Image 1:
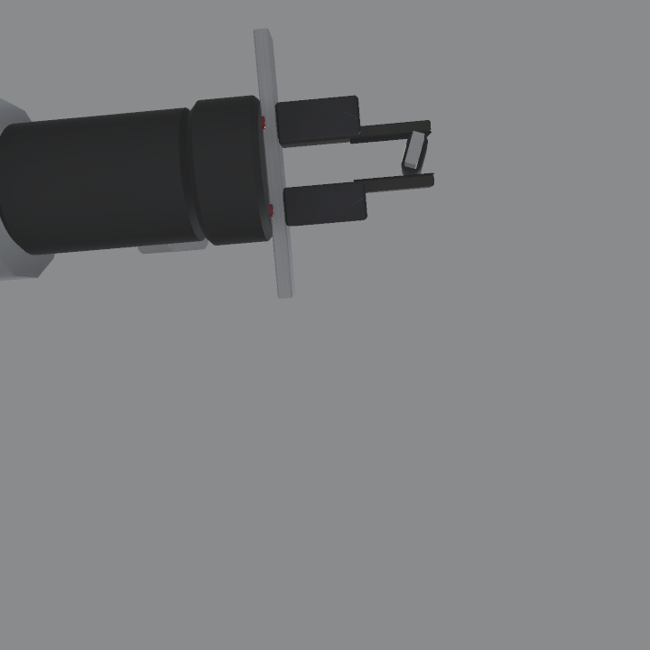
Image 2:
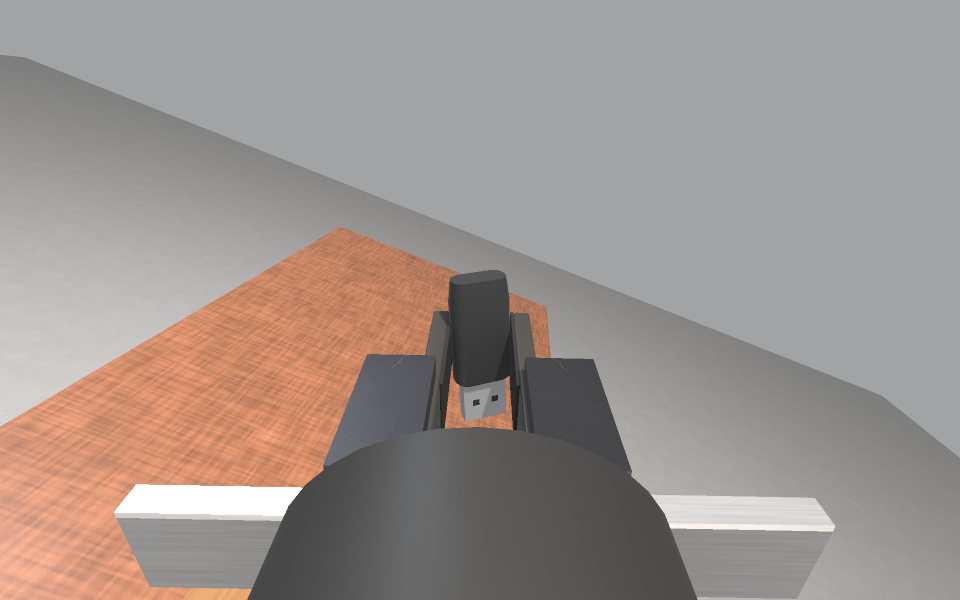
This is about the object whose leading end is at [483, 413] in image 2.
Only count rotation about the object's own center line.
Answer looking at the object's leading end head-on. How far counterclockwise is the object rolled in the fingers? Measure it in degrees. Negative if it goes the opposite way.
-19.4

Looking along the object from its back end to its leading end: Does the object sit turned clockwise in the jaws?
No

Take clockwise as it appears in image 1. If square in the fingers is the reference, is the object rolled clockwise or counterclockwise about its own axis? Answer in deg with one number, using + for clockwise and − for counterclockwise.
19.4

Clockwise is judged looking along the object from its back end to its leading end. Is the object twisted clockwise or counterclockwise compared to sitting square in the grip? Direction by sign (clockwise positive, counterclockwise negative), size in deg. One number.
-19.4

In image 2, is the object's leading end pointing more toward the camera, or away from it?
Away
